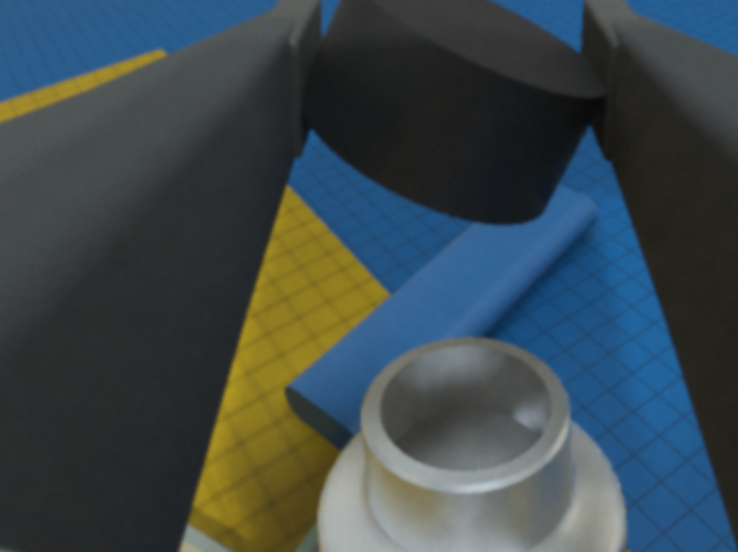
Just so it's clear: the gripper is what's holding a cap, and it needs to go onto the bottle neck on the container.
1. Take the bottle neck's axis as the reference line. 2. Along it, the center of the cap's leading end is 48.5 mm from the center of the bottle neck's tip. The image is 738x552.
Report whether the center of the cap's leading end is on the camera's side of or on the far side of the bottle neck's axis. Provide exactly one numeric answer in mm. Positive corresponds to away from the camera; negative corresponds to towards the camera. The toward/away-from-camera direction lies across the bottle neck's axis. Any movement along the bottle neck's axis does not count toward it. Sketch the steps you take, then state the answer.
Leading end at (424, 142), bottle neck at (464, 402)
Gap along the axis ≈ 48.5 mm
Pushed straight on, it lands at (441, 411)
Its miss has a component of 7.9 px towards the camera
Scale that way ≈ 4.36 px/mm
Offset = 7.9 / 4.36 = 1.8 mm
Final answer: -1.8
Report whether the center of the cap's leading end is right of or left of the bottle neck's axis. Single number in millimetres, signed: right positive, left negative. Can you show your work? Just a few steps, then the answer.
Leading end at (424, 142), bottle neck at (464, 402)
Gap along the axis ≈ 48.5 mm
Pushed straight on, it lands at (441, 411)
Its miss has a component of 24.1 px left
Scale that way ≈ 5.96 px/mm
Offset = 24.1 / 5.96 = 4.0 mm
Final answer: -4.0
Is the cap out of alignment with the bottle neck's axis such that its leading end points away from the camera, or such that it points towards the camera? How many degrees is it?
0°
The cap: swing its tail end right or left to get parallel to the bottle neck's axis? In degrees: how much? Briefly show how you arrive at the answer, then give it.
Leading end at (424, 142)
20 mm back along its center line: (479, 27)
If it were straight, that would be at (416, 16)
The difference has a component of 62.2 px right
At about 6.8 px/mm, that's 62.2 / 6.8 = 9.1 mm
Its tail end leans asin(9.1 / 20) = 27° that way, so its leading end points left
Final answer: left, 27°
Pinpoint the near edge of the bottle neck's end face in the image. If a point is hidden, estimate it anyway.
(471, 484)
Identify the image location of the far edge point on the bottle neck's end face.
(459, 337)
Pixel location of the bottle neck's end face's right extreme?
(564, 396)
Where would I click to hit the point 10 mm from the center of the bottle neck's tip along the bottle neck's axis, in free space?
(462, 351)
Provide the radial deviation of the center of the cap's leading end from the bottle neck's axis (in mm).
4.4 mm
